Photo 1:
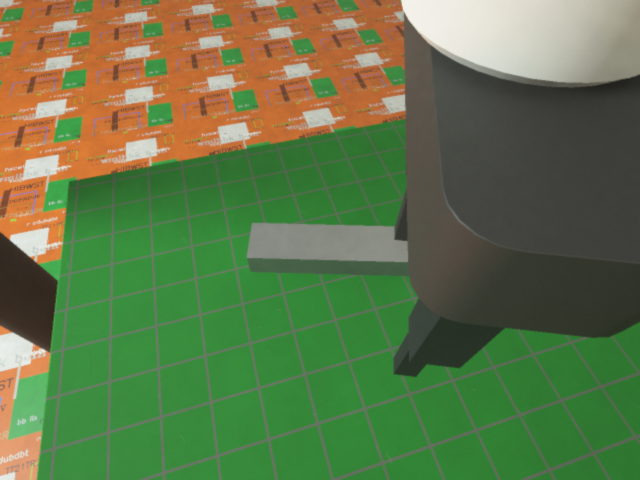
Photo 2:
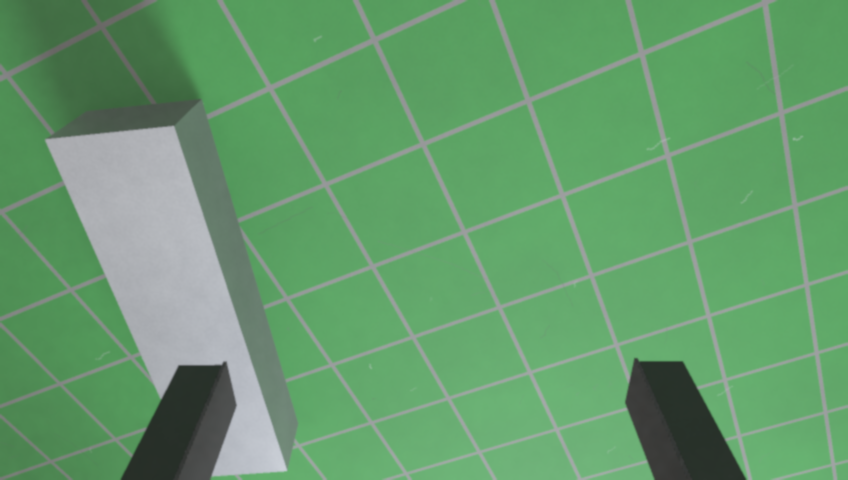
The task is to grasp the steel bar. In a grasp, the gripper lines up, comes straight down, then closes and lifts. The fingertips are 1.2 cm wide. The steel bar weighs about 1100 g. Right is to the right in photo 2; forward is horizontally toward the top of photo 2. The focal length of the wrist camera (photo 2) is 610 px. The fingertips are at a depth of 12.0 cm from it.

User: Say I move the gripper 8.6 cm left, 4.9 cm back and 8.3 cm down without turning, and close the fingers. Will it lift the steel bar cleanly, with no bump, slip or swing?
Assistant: Yes
